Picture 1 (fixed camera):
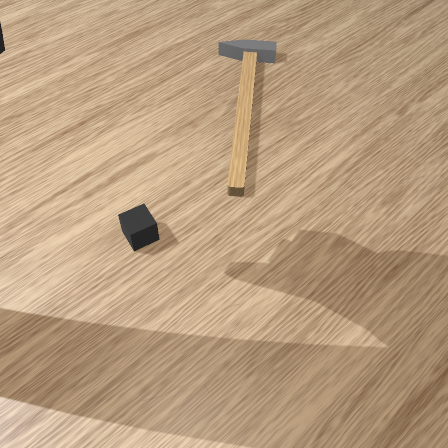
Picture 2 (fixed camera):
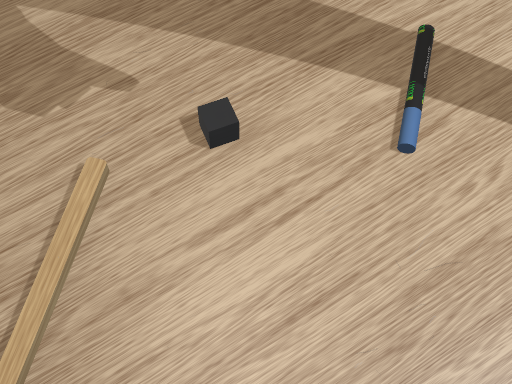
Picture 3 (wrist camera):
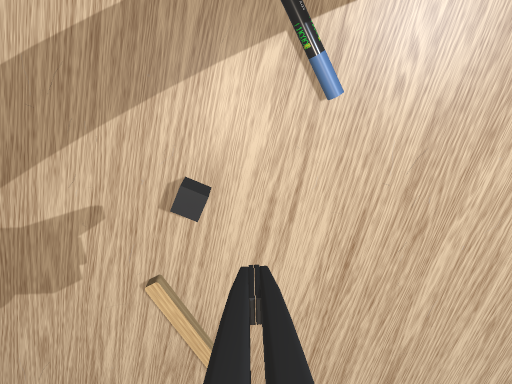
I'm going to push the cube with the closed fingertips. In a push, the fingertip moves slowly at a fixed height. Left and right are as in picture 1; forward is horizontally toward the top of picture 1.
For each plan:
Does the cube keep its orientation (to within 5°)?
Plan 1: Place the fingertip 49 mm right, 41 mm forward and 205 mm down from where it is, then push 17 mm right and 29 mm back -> Yes
